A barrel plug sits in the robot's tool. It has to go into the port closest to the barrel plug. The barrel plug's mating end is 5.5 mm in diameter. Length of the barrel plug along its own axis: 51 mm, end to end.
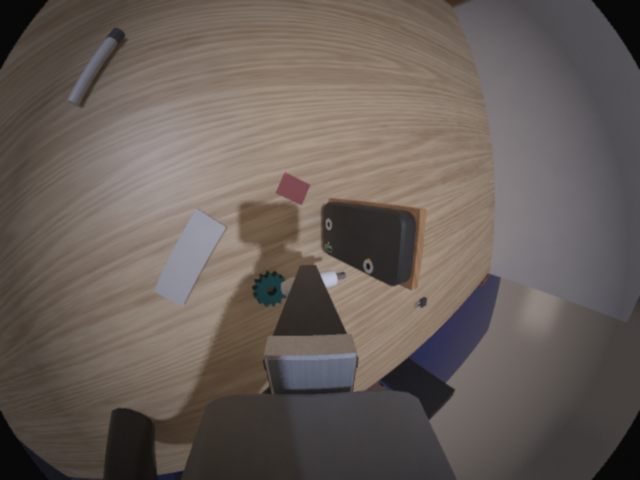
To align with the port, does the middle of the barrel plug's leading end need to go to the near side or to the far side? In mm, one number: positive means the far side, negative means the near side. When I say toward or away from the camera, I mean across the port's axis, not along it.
-1.3
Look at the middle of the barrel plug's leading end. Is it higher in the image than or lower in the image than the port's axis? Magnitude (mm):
2.2 mm lower
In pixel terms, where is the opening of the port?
[368, 266]
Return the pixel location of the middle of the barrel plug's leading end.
[344, 274]
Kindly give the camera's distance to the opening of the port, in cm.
19.0 cm
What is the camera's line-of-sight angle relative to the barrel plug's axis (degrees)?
57
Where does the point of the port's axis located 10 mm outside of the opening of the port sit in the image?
[358, 268]
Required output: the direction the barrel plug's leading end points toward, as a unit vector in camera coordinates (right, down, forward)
[0.87, -0.12, 0.47]
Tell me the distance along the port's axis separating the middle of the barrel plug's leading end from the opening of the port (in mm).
23.6
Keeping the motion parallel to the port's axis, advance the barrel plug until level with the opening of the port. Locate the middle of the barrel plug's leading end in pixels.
[367, 269]
